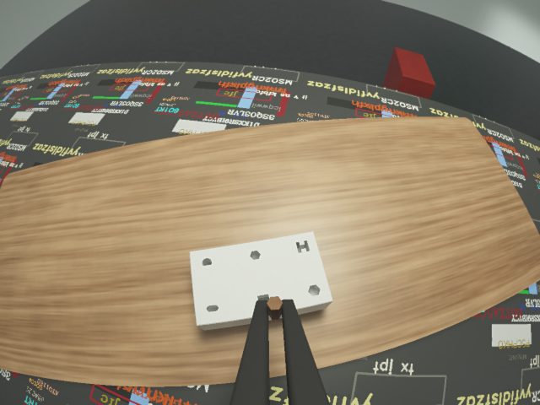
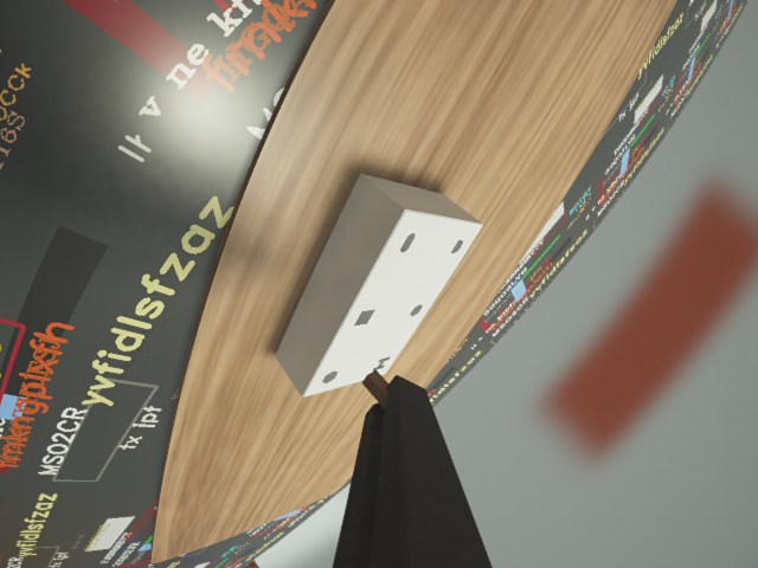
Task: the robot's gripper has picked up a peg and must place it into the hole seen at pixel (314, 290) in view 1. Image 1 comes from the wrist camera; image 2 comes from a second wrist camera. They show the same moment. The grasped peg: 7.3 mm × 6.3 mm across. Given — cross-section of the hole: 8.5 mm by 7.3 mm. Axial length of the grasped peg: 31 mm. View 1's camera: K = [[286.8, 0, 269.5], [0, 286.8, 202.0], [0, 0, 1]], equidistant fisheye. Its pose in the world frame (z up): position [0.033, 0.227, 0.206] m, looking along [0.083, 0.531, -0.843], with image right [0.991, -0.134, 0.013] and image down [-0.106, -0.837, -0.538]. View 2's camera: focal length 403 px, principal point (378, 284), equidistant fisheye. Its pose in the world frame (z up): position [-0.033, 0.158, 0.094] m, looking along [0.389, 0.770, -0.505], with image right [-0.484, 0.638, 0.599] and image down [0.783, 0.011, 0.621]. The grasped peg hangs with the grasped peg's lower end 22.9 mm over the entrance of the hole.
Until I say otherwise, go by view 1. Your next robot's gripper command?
Swing the peg's tail end 2 deg right, pivoting on its tip. Twist it 9 deg counterclockwise, as seen from its tail end. Shift the peg 26.3 mm right and 19.8 mm up in the image. Then slide it straight in.
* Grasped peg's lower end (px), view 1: (275, 314)
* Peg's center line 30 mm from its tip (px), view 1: (274, 303)
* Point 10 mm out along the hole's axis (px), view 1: (316, 286)
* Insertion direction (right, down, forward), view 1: [-0.01, 0.54, 0.84]
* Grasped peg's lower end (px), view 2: (370, 377)
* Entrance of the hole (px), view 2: (330, 377)
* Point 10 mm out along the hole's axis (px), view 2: (343, 395)
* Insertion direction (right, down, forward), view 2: [-0.60, -0.62, 0.50]
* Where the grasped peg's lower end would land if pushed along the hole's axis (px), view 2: (331, 329)
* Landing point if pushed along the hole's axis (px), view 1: (274, 320)
